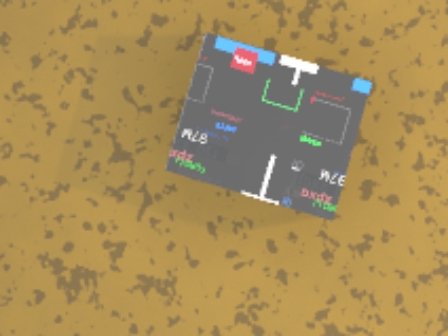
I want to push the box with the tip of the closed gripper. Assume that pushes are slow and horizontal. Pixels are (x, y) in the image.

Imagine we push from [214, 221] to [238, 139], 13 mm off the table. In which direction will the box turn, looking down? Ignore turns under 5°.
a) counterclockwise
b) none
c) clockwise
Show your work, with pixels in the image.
In the image, it goes mostly up.
The center of mass is at [267, 125].
The push's line passes left of the center of mass.
Pushing up, left of the center of mass, turns it clockwise.
Answer: c
